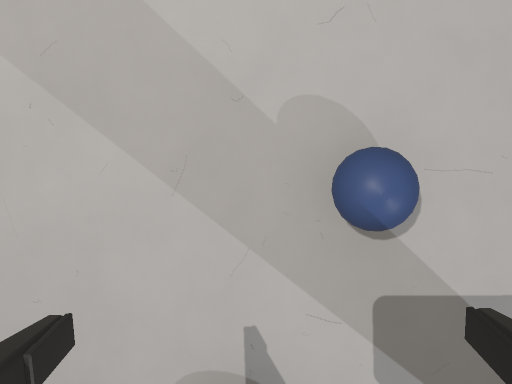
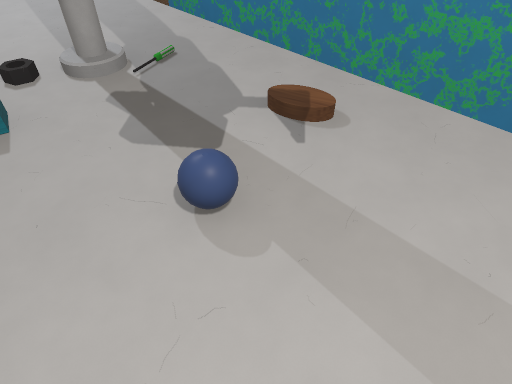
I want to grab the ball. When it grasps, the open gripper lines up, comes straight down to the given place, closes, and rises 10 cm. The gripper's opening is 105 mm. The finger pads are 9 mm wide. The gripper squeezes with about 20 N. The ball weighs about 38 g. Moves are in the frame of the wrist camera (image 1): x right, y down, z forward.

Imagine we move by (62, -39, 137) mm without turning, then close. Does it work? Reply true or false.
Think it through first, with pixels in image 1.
Open fingertips: (278, 188) and (463, 184)
Their height above the table: 30 mm
Way in: clear.
The fingers overlap it by 19 mm from their tips.
Width at the pads: 47 mm
Once gripped, the pads press on it about 10° from head-on.
Weight: about 38 g
Center of mass: (374, 189), 2 mm horizontally from the middle of where it's gripped
The pads can hold that.
Answer: true

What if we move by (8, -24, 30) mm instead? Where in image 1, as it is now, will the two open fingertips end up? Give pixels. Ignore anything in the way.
(132, 231) and (445, 225)

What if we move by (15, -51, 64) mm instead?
(171, 159) and (428, 153)
